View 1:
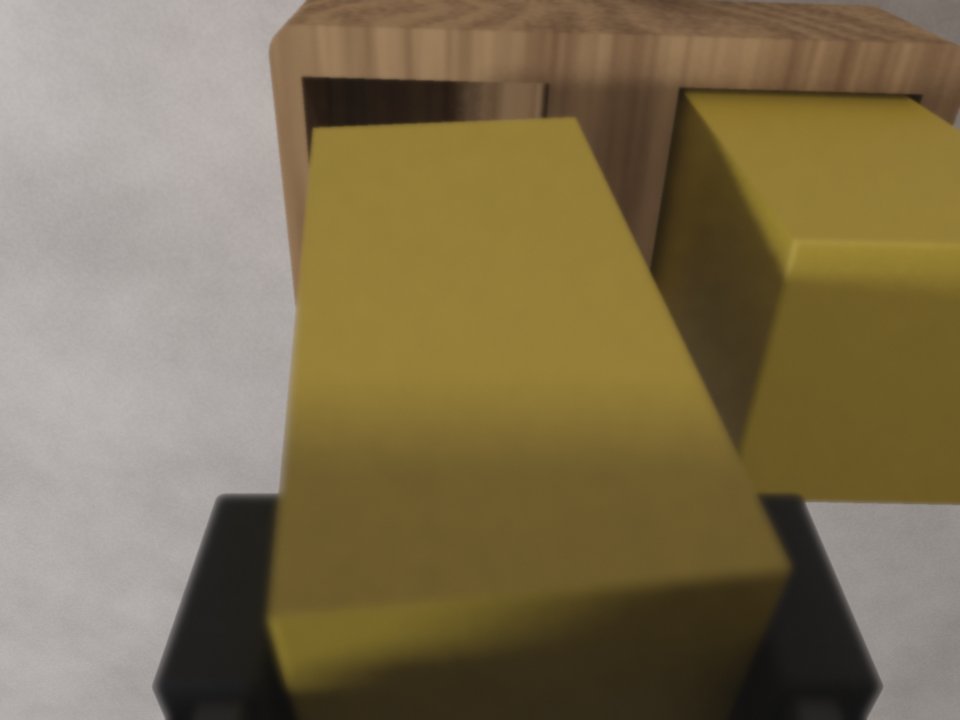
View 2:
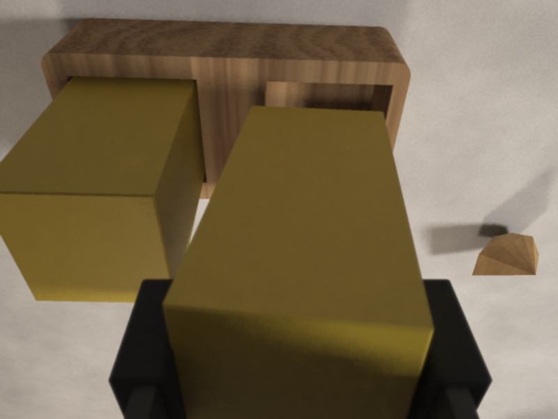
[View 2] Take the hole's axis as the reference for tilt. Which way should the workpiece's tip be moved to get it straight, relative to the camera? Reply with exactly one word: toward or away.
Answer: toward
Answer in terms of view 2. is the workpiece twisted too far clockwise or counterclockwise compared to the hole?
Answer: counterclockwise
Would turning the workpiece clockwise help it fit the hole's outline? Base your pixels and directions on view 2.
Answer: Yes.
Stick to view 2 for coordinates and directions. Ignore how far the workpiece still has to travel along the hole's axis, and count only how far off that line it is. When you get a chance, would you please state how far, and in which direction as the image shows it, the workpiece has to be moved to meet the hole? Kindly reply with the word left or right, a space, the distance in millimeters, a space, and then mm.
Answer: right 4 mm
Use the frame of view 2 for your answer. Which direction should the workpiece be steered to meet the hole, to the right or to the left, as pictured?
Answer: It should be steered to the right.
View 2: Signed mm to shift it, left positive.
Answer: -4 mm
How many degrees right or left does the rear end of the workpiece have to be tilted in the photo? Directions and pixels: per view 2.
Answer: 5° right.
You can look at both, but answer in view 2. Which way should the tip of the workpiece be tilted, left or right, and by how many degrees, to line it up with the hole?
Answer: Left, 5 degrees
